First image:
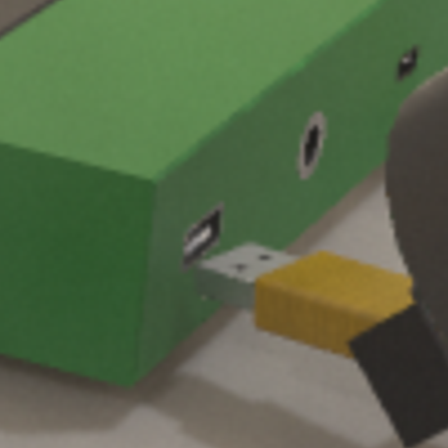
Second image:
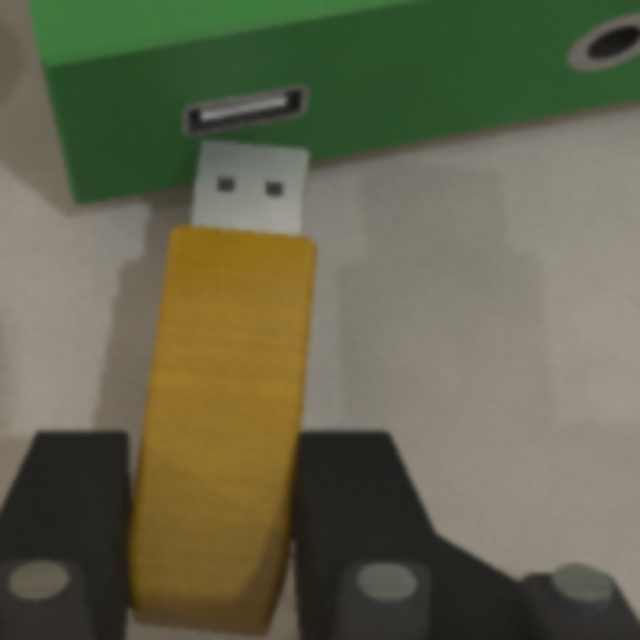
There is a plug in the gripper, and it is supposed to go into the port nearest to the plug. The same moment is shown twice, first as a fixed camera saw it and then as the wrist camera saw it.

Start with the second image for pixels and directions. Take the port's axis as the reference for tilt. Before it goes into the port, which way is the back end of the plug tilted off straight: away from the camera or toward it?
The back end is tilted 9° toward the camera.

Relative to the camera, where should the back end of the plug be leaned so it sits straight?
Away from the camera

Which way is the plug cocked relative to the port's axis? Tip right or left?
right

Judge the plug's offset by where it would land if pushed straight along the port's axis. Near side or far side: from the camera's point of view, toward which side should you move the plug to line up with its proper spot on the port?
Near side

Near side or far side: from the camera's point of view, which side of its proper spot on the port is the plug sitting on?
Far side
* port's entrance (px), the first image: (202,237)
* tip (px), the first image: (222,268)
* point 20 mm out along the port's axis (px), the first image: (334,270)
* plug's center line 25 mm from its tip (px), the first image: (360,311)
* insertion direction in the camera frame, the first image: [-0.92, -0.24, 0.31]
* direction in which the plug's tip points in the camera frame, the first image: [-0.76, -0.25, 0.60]
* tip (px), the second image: (254,154)
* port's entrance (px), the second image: (245,111)
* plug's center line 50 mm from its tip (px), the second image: (204,590)
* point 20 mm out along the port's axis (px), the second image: (286,277)
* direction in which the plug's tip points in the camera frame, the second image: [0.11, -0.93, 0.36]
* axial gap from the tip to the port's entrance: 3.3 mm
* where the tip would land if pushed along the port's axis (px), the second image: (248,129)
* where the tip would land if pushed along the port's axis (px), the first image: (201,262)
